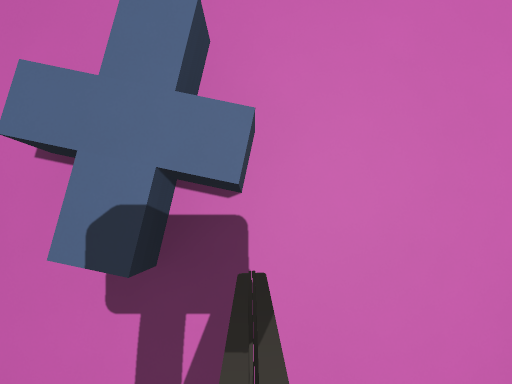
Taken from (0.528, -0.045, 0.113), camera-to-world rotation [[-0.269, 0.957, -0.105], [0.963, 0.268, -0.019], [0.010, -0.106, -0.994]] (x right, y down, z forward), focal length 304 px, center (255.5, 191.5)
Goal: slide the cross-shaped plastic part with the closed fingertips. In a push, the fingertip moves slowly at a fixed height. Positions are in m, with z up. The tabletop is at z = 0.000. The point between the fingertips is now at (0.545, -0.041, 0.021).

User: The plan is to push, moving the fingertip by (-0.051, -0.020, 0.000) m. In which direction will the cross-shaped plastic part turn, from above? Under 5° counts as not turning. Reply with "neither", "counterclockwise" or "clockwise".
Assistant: counterclockwise

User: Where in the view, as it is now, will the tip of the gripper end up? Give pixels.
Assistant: (235, 104)

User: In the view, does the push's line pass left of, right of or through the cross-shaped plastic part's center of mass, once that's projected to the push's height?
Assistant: Right of it
